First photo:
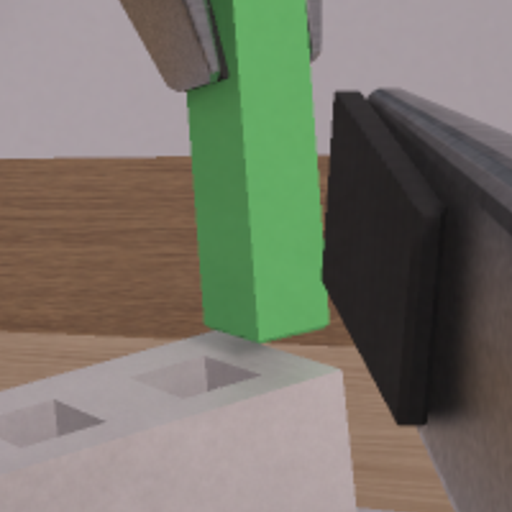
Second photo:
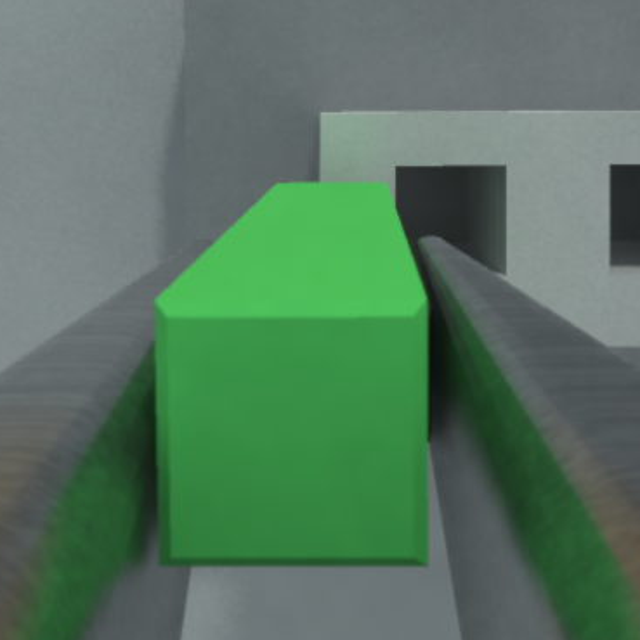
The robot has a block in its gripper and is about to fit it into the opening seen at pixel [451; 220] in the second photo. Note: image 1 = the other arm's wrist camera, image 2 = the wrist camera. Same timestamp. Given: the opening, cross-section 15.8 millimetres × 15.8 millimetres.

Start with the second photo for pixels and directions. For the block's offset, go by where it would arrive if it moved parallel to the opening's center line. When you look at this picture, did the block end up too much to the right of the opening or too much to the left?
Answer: left
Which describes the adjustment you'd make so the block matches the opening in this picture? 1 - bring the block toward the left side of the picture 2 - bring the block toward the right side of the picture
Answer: 2
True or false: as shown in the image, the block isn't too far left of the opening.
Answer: False
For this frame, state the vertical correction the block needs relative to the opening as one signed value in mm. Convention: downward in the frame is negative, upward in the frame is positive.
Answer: +2 mm
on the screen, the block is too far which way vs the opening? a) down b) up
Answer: a
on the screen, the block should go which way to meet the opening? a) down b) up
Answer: b
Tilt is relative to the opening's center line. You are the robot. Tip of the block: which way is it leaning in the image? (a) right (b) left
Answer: a
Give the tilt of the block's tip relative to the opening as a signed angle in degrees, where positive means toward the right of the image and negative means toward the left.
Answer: +2°
